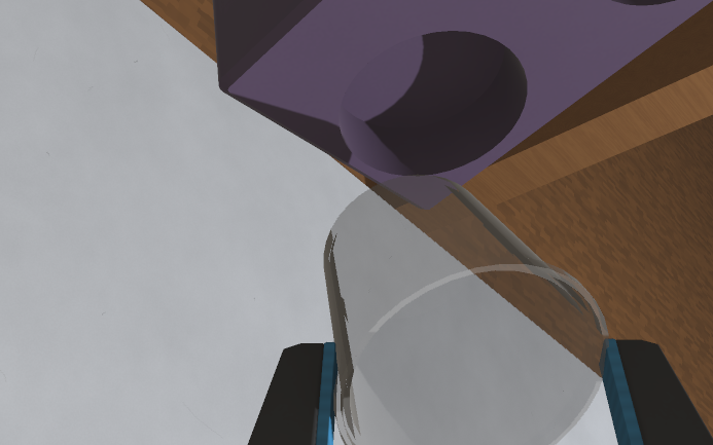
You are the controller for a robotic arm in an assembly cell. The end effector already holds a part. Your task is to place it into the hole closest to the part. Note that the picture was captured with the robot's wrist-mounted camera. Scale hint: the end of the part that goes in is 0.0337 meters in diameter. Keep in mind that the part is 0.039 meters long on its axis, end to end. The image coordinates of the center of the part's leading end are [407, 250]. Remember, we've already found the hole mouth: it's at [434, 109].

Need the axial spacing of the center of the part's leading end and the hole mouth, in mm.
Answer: 21.7

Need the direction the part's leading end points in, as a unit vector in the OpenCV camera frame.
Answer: [-0.25, -0.42, 0.87]

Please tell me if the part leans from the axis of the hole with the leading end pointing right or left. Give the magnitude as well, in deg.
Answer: 9° left

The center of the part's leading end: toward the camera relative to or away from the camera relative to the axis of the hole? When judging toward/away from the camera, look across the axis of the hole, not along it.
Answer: Away

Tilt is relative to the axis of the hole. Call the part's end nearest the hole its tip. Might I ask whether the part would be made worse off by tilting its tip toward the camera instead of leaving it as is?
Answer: No

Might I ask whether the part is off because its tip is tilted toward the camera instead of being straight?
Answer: No

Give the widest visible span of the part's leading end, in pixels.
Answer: 170

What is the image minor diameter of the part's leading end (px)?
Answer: 136

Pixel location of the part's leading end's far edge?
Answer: [431, 310]

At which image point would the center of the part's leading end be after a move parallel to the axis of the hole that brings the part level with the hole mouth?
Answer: [386, 171]

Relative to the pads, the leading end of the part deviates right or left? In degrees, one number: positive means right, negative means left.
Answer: -16

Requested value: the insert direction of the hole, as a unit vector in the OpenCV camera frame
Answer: [-0.19, -0.69, 0.70]

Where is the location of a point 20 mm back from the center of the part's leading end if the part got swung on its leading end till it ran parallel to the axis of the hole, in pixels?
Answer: [430, 337]

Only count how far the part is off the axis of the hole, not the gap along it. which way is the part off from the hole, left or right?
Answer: left
